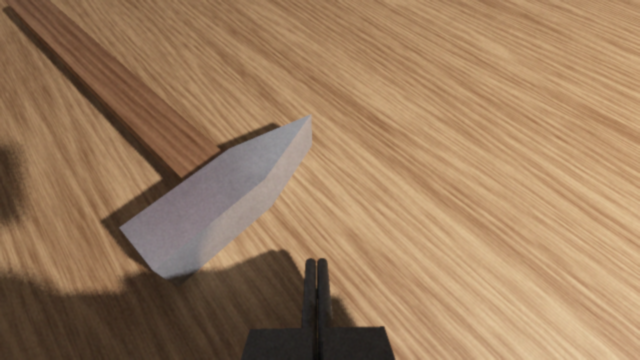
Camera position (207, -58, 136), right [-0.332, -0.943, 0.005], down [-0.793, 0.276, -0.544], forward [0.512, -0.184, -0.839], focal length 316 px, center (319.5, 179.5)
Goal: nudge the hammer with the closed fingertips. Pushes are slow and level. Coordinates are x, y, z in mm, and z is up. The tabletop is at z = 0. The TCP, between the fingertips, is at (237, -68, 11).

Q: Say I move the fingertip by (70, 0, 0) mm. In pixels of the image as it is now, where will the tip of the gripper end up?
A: (270, 151)

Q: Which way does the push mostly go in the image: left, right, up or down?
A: up

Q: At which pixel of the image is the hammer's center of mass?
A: (202, 176)

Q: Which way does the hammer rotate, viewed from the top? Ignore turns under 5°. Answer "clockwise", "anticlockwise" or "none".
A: anticlockwise

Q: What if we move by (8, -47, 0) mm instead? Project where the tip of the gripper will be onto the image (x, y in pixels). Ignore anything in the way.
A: (414, 231)
